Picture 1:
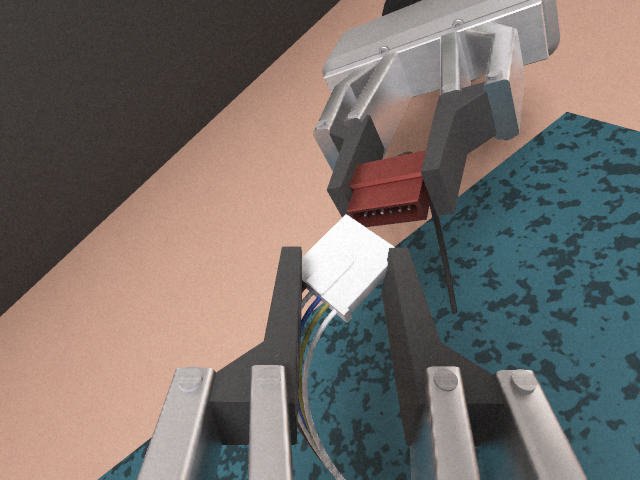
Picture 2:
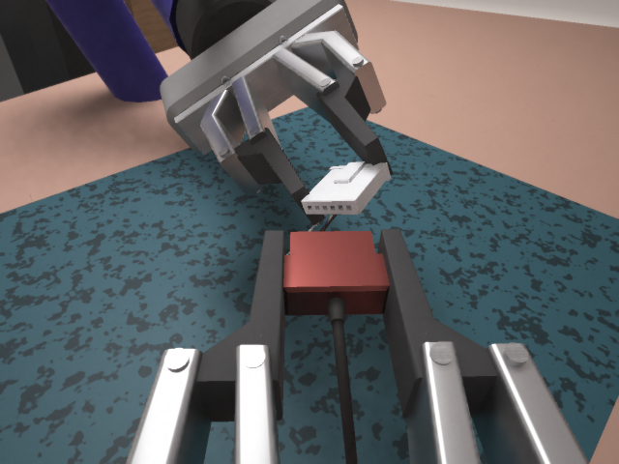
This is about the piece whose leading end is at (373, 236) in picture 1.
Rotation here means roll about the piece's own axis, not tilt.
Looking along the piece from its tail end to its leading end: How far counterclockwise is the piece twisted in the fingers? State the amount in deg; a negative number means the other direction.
17.2

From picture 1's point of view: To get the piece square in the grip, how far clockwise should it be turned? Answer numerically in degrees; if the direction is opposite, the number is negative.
17.2

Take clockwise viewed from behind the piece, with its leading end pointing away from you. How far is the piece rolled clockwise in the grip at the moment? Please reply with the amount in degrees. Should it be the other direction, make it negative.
-17.2
